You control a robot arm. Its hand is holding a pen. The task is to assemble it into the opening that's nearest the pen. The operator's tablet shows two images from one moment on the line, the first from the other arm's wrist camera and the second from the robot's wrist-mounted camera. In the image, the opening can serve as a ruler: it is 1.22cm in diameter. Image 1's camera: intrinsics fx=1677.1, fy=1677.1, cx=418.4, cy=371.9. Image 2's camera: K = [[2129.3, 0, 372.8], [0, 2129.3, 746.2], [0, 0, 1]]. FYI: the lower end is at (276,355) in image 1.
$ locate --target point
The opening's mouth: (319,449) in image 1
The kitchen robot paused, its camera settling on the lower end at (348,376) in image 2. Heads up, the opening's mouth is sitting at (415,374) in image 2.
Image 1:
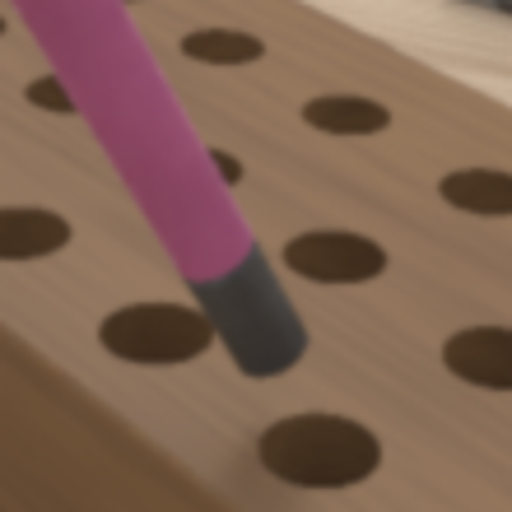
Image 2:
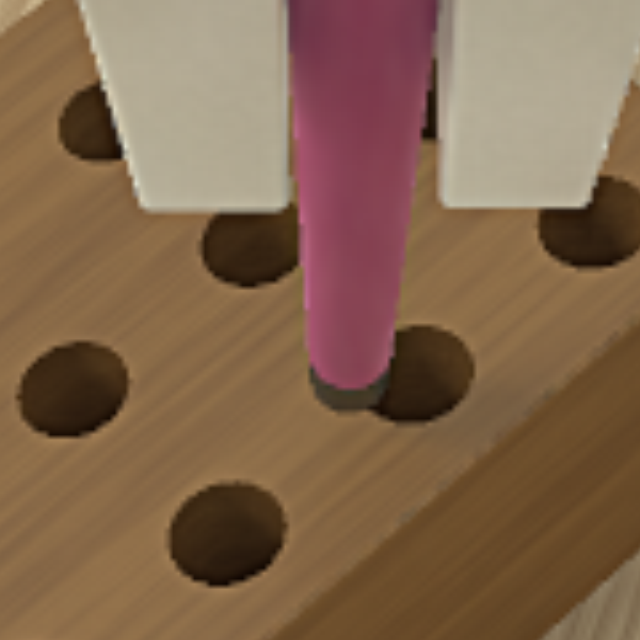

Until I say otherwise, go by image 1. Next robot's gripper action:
Tilt the pen's tail end 25° right and 11° to the far side, pivoting on its lower end. Move the pen 4.8 mm right and 5.6 mm to the near side. Then push it straight in.

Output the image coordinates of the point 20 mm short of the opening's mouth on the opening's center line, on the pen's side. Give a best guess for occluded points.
(331,276)

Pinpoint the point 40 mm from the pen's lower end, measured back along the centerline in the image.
(84,31)

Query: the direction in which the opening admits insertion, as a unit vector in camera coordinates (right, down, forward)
[-0.09, 0.81, 0.57]

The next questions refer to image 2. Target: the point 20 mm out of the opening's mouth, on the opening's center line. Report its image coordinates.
(386,250)

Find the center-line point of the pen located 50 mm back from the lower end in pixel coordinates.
(353,254)

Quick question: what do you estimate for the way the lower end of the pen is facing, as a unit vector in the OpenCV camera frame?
[-0.02, 0.01, 1.00]

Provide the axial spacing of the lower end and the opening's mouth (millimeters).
7.1 mm

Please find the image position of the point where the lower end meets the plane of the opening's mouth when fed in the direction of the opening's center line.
(360,416)

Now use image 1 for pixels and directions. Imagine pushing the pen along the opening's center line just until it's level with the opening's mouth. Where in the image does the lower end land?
(273,413)

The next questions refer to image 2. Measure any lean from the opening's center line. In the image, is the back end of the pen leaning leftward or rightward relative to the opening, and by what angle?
Rightward, 4°

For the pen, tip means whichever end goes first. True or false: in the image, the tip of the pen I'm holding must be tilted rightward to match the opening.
True
